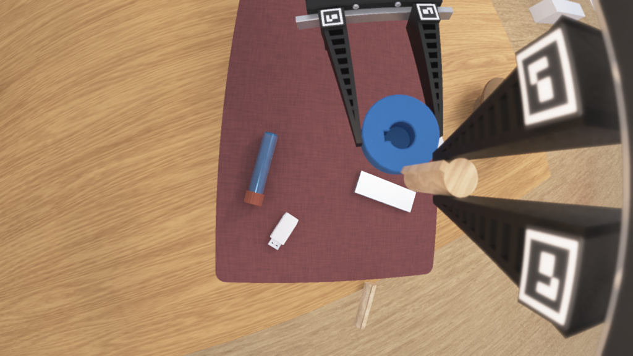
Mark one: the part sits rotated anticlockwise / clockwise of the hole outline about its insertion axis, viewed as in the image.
clockwise
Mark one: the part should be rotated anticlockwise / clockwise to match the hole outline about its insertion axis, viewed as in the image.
anticlockwise
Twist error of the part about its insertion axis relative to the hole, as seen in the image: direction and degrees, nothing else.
clockwise 34°
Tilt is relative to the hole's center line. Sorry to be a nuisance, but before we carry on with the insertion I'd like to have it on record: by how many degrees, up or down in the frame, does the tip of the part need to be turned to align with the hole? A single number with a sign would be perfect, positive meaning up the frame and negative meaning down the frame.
-2°
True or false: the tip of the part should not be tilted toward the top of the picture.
True
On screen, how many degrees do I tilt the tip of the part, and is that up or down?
2°, down
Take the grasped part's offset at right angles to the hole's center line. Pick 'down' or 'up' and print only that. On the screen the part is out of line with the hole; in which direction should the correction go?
up
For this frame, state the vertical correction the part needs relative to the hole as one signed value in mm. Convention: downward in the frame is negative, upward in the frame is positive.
+29.6 mm
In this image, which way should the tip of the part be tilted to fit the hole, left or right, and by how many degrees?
Right, 4 degrees
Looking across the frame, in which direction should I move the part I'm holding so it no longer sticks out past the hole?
To the left.
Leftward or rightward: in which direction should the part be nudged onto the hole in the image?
Leftward
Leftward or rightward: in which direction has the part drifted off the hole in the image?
Rightward
